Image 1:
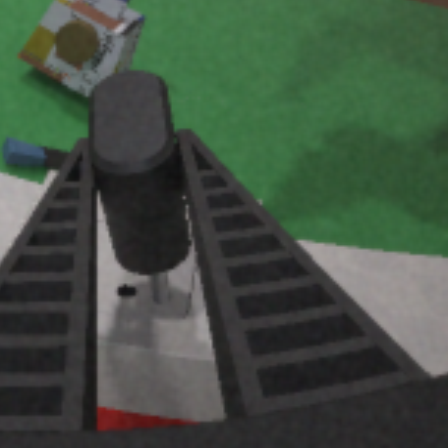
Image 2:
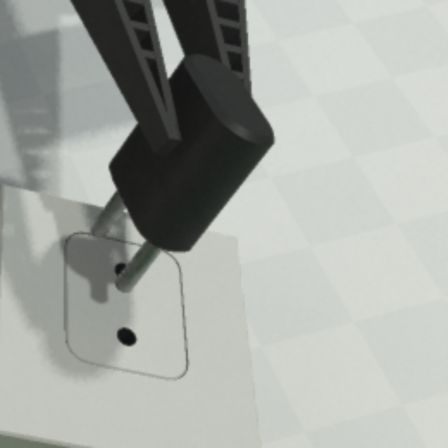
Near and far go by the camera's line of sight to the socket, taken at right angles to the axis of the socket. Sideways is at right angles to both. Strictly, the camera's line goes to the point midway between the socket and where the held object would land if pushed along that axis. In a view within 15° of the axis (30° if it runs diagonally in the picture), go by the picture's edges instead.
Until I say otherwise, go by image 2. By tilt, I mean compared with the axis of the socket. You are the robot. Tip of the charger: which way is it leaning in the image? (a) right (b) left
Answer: b
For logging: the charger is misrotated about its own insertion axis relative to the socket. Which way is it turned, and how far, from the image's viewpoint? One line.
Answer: counterclockwise 12 degrees
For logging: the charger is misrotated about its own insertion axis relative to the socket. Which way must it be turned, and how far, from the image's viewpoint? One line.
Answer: clockwise 12 degrees
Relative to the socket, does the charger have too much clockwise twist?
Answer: No.
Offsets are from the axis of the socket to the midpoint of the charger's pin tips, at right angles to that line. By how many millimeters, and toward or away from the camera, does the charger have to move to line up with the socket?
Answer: 2.6 mm toward the camera.
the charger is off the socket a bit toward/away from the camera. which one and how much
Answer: away, 2.6 mm
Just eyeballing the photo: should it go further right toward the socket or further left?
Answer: It should go further right.
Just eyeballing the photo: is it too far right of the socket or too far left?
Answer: It's too far left.
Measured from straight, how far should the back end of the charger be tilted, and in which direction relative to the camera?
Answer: 19°, toward the camera
